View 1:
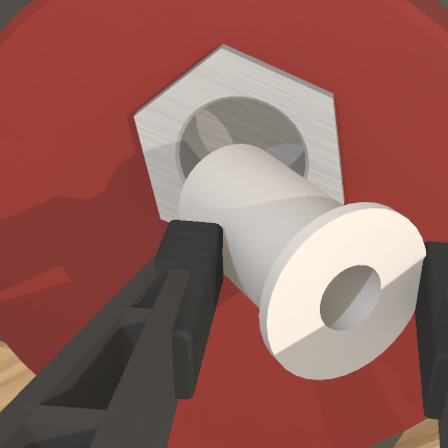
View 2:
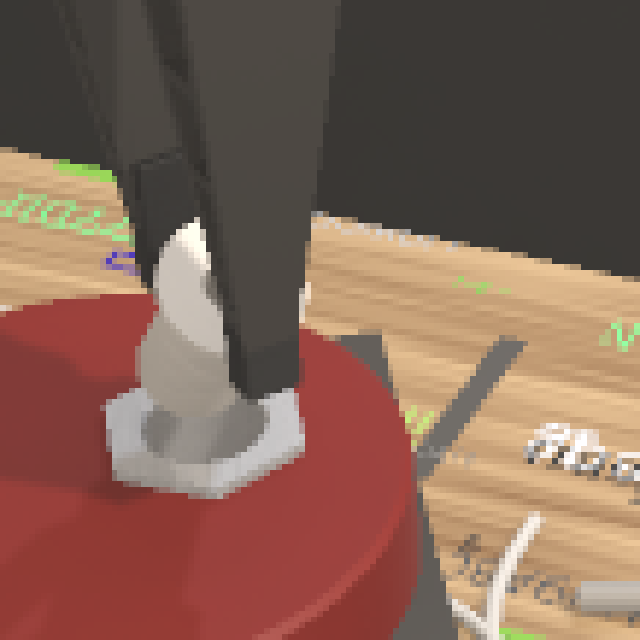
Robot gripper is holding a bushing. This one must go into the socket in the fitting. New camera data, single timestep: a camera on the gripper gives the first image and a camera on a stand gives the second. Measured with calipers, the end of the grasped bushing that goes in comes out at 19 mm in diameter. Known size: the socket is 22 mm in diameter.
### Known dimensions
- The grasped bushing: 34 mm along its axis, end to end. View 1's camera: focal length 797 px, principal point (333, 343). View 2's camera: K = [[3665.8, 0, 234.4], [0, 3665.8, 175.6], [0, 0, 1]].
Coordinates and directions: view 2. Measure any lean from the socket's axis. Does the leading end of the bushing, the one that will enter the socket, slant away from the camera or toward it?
away

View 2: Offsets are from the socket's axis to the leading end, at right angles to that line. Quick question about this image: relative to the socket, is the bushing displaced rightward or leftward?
It's displaced leftward.

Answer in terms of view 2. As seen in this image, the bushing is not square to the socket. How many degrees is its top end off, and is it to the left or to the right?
15 degrees, to the right

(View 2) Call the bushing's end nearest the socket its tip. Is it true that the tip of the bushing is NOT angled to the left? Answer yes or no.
no

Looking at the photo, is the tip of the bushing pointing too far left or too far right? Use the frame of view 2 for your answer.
It's pointing too far left.
